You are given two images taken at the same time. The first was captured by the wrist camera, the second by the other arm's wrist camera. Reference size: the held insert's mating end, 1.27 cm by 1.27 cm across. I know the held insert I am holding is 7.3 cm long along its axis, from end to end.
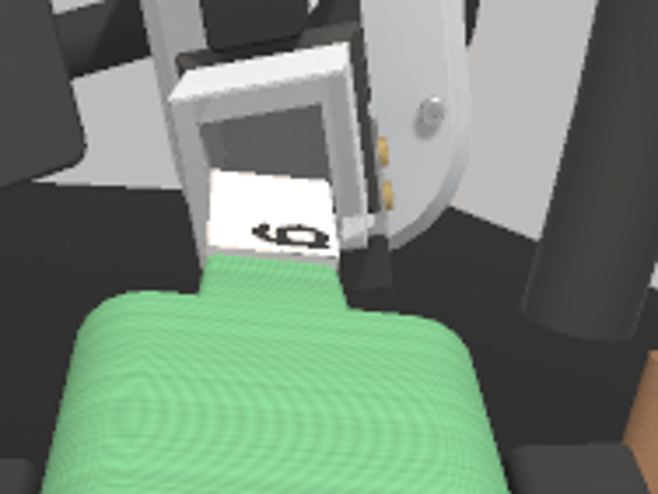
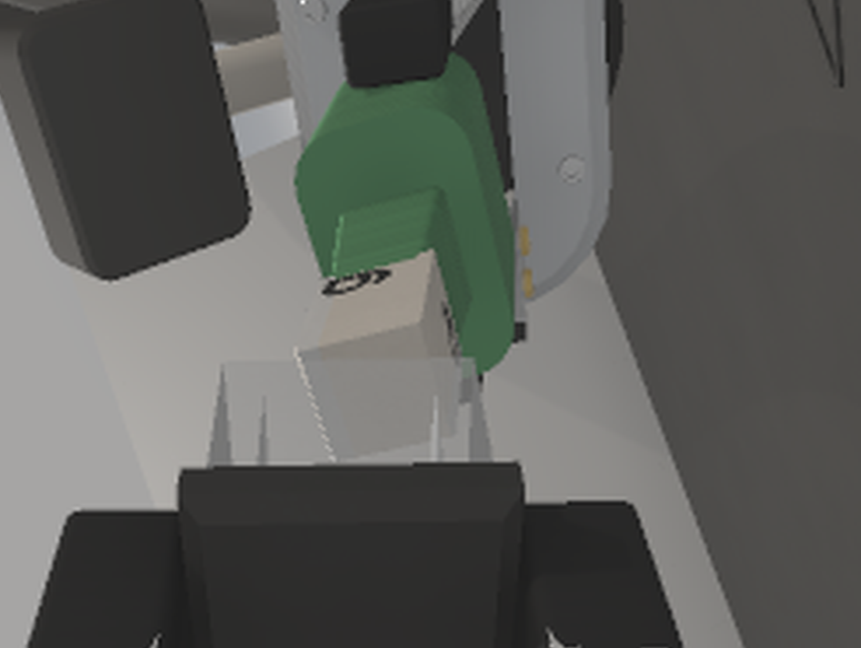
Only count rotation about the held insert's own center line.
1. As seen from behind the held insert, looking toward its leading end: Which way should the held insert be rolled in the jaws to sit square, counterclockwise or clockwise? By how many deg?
counterclockwise, 8 deg
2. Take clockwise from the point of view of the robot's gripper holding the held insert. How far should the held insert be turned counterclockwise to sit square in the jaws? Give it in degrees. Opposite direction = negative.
8
